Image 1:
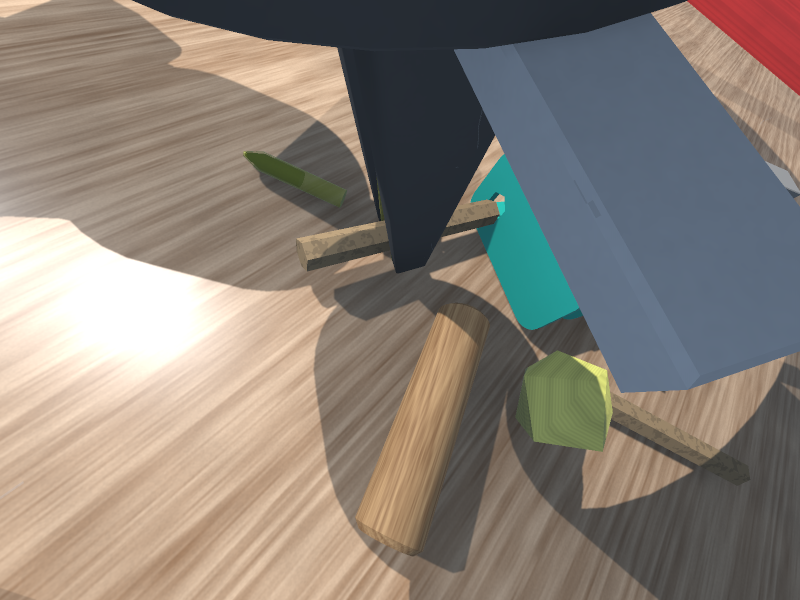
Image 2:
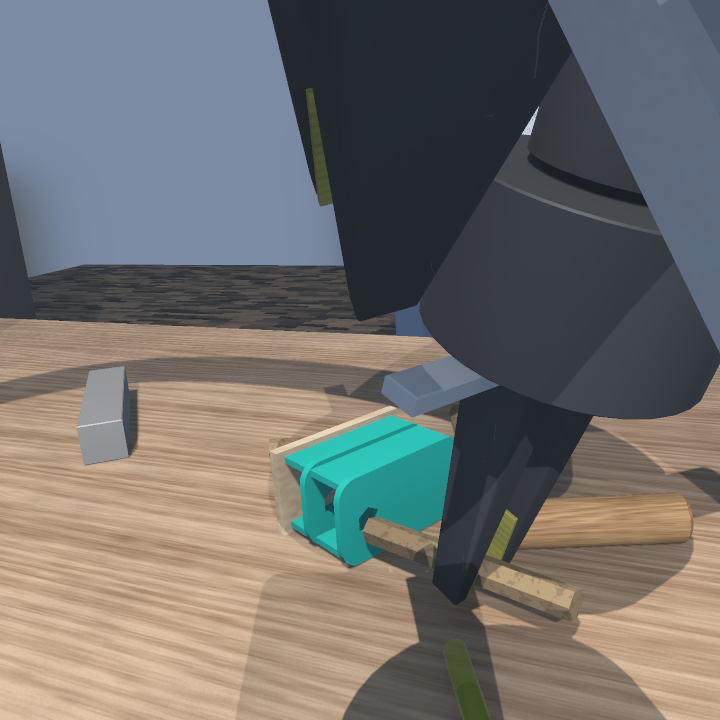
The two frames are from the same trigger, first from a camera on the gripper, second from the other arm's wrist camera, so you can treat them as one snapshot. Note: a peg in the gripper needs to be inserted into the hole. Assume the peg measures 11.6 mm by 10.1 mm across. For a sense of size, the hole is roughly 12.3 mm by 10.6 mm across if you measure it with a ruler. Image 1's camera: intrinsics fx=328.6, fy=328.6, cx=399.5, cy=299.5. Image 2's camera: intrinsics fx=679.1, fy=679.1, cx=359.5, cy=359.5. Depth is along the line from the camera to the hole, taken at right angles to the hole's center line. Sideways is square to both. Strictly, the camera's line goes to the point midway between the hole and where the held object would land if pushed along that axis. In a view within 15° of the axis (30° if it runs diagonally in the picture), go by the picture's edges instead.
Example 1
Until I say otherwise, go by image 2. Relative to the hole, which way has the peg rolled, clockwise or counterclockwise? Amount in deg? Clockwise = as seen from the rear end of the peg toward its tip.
11° counterclockwise
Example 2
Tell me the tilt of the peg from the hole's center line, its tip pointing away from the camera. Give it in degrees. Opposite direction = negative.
-5
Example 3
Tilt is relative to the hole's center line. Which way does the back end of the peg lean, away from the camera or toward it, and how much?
Away from the camera, 5 degrees.
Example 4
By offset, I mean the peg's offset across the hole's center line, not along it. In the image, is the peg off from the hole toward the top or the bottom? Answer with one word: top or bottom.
bottom
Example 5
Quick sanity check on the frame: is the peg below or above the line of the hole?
Below
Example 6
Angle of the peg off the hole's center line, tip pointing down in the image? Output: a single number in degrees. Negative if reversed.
7
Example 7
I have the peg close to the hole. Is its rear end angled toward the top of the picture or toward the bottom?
Top
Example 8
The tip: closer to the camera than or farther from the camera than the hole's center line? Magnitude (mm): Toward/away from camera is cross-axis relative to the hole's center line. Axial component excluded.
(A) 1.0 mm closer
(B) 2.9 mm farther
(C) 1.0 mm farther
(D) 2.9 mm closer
B
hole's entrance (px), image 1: (496, 205)
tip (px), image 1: (490, 211)
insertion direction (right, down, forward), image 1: [0.90, -0.17, 0.39]
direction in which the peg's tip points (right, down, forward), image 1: [0.84, -0.29, 0.46]
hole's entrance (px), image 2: (369, 520)
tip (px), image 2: (371, 529)
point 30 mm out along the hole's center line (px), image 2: (420, 548)
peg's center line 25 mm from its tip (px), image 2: (419, 547)
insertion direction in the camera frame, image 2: [-0.65, -0.19, 0.74]
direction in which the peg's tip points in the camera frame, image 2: [-0.75, -0.12, 0.65]
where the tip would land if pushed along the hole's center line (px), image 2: (369, 528)
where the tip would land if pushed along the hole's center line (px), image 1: (491, 211)
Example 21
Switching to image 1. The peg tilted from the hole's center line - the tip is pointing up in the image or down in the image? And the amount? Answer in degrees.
6° up
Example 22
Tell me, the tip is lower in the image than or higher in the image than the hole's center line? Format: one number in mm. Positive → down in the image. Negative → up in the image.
2.4
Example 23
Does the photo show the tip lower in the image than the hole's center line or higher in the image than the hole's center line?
lower
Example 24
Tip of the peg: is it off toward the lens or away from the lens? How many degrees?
Away from the lens, 6°
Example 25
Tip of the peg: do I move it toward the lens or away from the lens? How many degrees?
Toward the lens, 6°
